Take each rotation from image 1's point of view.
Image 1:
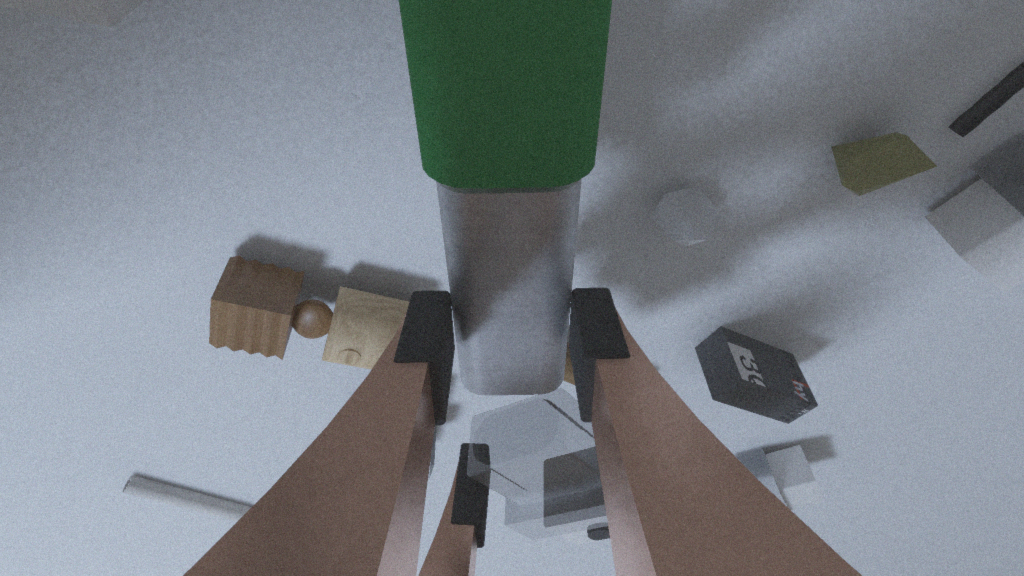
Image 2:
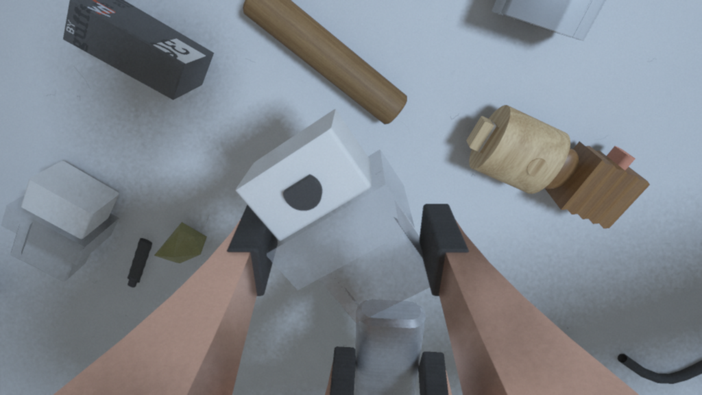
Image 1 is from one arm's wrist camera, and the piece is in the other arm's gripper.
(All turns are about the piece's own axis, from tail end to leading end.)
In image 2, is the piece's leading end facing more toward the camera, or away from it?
away
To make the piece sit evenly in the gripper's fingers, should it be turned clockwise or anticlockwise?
clockwise
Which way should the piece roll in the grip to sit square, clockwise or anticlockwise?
clockwise
